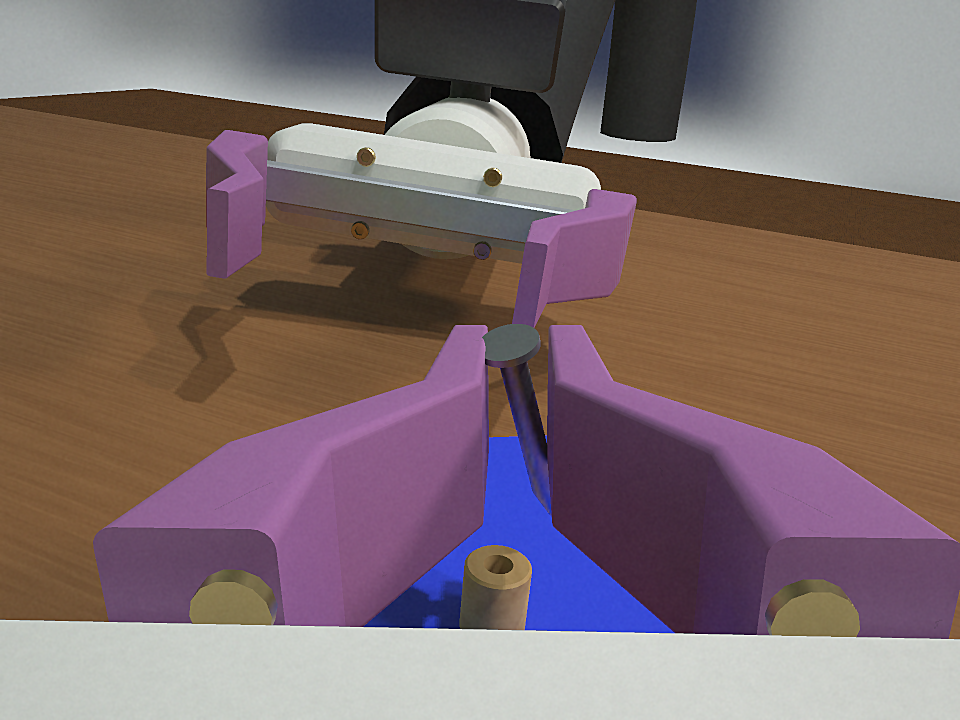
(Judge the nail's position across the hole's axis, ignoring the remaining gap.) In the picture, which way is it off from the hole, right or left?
right
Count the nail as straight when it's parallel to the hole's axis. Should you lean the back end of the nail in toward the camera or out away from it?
away
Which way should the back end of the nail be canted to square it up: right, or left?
It should be canted right.
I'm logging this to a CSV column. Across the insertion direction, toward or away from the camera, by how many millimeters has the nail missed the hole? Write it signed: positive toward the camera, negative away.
-2
